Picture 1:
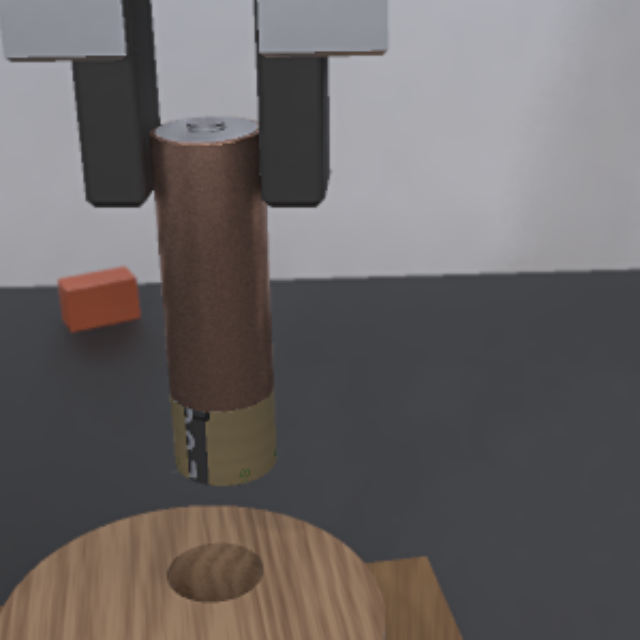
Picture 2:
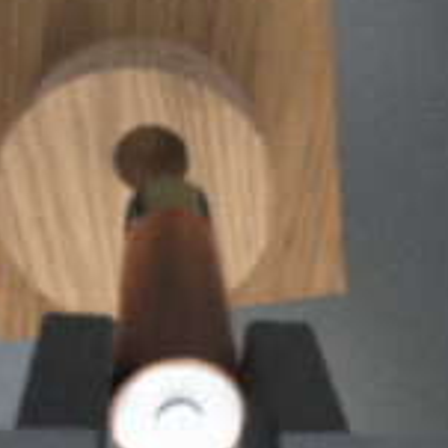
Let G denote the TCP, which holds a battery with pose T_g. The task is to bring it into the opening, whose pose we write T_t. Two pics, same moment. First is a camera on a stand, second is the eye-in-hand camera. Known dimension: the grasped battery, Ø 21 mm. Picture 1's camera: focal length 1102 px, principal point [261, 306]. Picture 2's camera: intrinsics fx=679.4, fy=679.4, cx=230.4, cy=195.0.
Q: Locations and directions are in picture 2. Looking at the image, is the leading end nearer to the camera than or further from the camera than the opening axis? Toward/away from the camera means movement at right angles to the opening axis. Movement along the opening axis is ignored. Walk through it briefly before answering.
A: Picture 2: leading end at [168, 215], opening at [151, 160]
Picture 1: leading end at [226, 459], opening at [215, 571]
Let g be the gap along the axis, d the offset away from picture 2's camera, and s the offset to the right in picture 2
s ≈ 4.6 mm
In picture 2 it looks 13.3 mm out along the axis: 0.36 g + 0.93 d - 0.03 s = 13.3
In picture 1 it looks 22.2 mm out along the axis: 0.81 g - 0.59 d - 0.08 s = 22.2
Solving: g = 29.9 mm, d = 2.9 mm
Answer: Further
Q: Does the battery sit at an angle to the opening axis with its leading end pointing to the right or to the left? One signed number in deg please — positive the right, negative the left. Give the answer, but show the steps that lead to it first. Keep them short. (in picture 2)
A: Leading end at [168, 215]
50 mm back along its center line: [174, 338]
If it were straight, that would be at [171, 338]
The difference has a component of 3.7 px to the right
At about 5.65 px/mm, that's 3.7 / 5.65 = 0.7 mm
Its tail end leans asin(0.7 / 50) = 1° that way, so its leading end points to the left
Answer: -1
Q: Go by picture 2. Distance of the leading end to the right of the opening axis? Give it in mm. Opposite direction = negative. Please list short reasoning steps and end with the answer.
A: Leading end at [168, 215], opening at [151, 160]
Gap along the axis ≈ 30.0 mm
Pushed straight in, it lands at [167, 169]
Its miss has a component of 16.2 px to the right
Scale that way ≈ 3.55 px/mm
Offset = 16.2 / 3.55 = 4.6 mm
Answer: +4.6
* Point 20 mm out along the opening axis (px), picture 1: [208, 494]
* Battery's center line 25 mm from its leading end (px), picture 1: [219, 351]
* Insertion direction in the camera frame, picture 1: [0.05, 0.92, 0.39]
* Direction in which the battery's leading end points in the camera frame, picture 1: [0.04, 0.92, 0.39]
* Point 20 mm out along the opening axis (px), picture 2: [150, 189]
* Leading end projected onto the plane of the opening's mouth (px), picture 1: [235, 578]
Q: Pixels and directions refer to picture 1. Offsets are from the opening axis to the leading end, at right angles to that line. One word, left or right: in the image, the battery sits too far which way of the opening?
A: right
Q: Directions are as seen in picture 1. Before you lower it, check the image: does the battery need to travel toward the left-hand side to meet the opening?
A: Yes
